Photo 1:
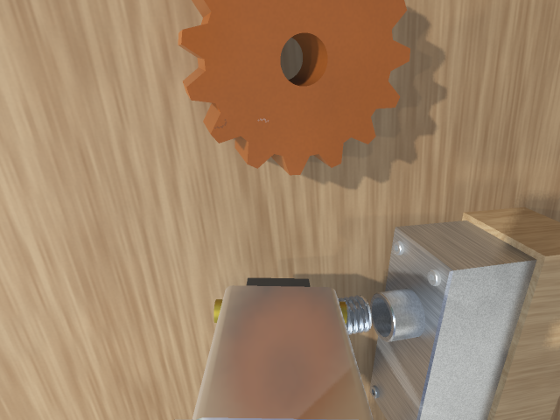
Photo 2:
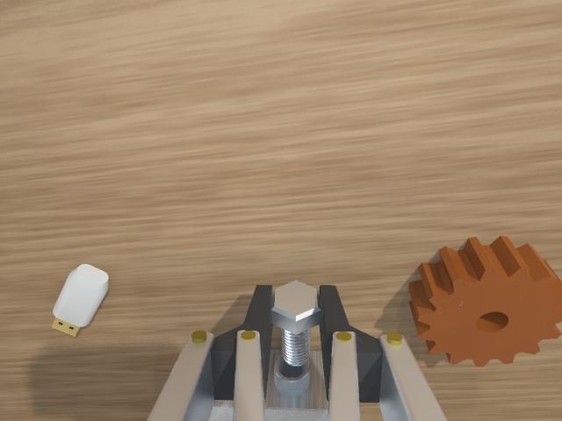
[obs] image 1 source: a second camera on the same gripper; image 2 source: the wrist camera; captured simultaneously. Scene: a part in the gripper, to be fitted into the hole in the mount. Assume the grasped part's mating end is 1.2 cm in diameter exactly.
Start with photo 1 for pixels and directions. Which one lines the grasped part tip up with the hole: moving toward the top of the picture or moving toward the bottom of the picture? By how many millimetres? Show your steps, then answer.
Leading end at (364, 313), hole at (381, 317)
Gap along the axis ≈ 6.0 mm
Pushed straight in, it lands at (380, 310)
Its miss has a component of 6.4 px toward the top of the picture
Scale that way ≈ 3.18 px/mm
Offset = 6.4 / 3.18 = 2.0 mm
So: 2.0 mm down
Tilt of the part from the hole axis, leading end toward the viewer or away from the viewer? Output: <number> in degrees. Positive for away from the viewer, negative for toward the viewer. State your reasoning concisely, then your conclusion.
If it were straight, the part would be seen about 65° from end-on
It's seen about 65° from end-on
Its rear end leans 65 - 65 = 0°
So: 0
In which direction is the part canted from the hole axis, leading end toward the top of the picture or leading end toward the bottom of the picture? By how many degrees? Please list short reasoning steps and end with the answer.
Leading end at (364, 313)
10 mm back along its center line: (335, 317)
If it were straight, that would be at (335, 317)
The difference has a component of 0.0 px toward the bottom of the picture
At about 3.28 px/mm, that's 0.0 / 3.28 = 0.0 mm
Its rear end leans asin(0.0 / 10) = 0° that way
So: 0°
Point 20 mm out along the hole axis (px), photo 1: (324, 326)
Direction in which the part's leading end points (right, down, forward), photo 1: [0.96, -0.07, 0.26]
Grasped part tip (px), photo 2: (296, 355)
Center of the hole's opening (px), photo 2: (291, 365)
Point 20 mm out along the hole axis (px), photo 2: (291, 335)
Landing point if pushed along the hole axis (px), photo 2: (296, 363)
